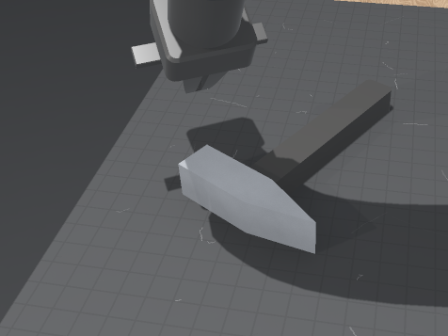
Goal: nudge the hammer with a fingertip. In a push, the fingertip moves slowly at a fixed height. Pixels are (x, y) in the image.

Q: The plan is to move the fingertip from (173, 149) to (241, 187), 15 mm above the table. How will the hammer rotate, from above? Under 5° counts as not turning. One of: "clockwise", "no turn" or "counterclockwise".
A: no turn
